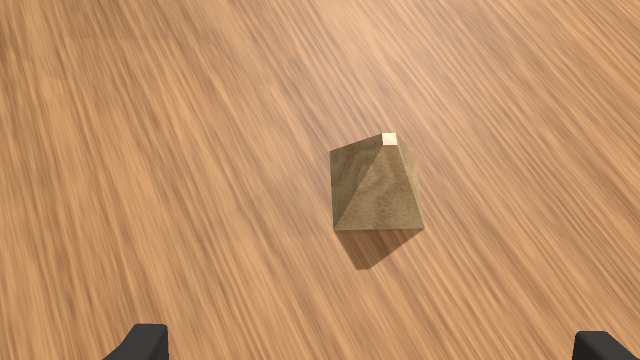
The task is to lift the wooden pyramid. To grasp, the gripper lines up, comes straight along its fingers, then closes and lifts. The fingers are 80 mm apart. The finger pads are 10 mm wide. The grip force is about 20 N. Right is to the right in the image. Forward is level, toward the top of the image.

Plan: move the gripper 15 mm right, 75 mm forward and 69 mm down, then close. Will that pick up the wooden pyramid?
Yes.
